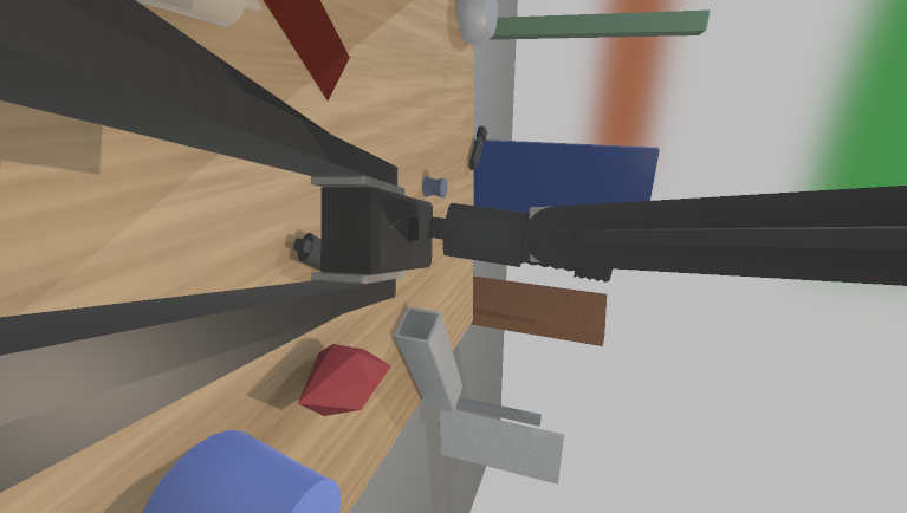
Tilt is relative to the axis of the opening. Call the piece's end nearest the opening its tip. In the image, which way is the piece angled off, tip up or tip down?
Tip up

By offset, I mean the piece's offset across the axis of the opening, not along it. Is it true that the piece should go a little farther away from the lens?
No

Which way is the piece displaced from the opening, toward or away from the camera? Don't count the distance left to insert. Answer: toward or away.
away
